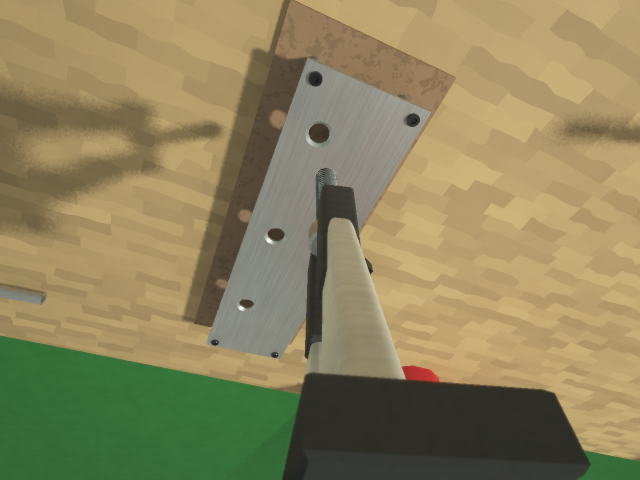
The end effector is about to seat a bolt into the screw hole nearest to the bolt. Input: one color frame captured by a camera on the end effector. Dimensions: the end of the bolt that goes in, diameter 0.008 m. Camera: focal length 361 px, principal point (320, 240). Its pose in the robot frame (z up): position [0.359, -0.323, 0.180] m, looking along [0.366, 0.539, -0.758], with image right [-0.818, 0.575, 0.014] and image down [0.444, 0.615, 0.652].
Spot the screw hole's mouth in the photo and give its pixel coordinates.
(319, 134)
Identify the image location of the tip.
(326, 176)
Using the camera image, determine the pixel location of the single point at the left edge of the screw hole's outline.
(308, 135)
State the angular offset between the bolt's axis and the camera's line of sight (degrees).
31°
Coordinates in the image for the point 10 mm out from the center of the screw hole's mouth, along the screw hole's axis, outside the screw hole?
(319, 145)
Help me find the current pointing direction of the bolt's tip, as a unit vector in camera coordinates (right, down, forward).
[-0.01, -0.65, 0.76]
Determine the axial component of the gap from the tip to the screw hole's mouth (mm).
31 mm
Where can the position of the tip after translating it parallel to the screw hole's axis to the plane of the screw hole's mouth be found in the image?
(324, 139)
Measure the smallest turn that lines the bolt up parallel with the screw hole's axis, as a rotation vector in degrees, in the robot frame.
[0, 0, 0]
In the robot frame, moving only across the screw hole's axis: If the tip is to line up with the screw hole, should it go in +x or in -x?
+x
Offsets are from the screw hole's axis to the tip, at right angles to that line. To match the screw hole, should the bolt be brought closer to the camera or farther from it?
Closer
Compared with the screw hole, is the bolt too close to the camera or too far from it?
Too far
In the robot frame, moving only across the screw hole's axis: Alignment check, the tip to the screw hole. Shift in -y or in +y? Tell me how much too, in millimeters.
-y, 3 mm
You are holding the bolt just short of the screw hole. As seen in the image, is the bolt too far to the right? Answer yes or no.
Yes
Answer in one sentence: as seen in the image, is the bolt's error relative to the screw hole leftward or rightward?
Its error is rightward.
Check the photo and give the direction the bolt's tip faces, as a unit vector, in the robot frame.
[0.00, 0.00, -1.00]
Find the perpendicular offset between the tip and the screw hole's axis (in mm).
3 mm
